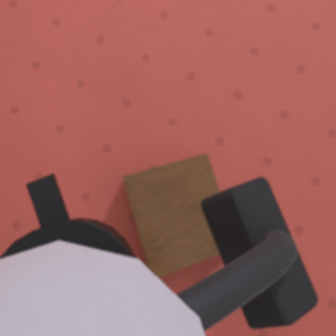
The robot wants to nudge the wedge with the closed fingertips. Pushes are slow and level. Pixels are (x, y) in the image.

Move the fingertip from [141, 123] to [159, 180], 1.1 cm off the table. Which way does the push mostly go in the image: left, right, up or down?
down

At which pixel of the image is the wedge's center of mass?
[169, 216]

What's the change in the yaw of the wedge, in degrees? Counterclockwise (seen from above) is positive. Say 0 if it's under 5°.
0
